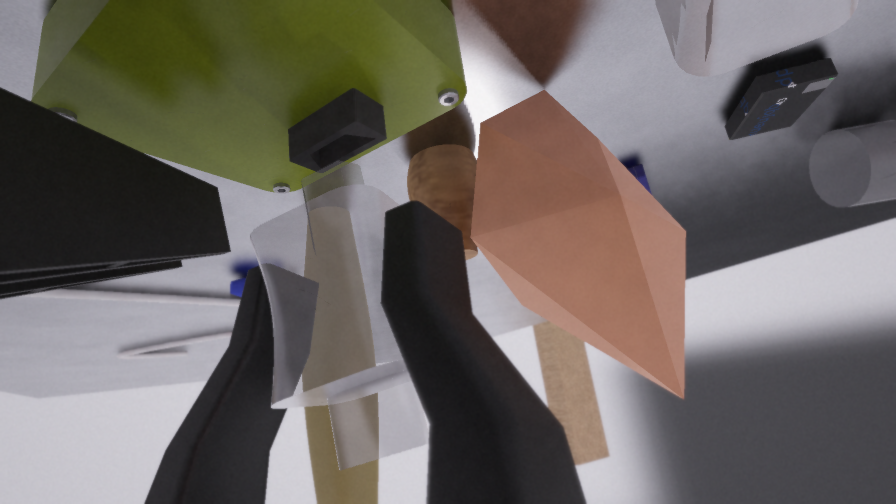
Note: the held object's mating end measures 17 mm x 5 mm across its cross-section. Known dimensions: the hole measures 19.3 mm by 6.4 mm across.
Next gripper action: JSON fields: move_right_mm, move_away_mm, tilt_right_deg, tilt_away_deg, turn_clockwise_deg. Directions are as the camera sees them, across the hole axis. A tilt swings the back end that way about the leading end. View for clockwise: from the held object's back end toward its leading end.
{"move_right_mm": 3.2, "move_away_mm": -7.4, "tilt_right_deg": -7, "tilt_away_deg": 7, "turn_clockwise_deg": -14}
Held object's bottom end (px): [325, 173]
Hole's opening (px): [337, 149]
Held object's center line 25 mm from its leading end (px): [344, 263]
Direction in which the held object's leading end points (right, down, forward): [-0.27, -0.89, 0.36]
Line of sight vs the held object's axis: 55.7 deg
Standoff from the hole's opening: 2 mm
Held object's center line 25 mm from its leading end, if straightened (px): [332, 268]
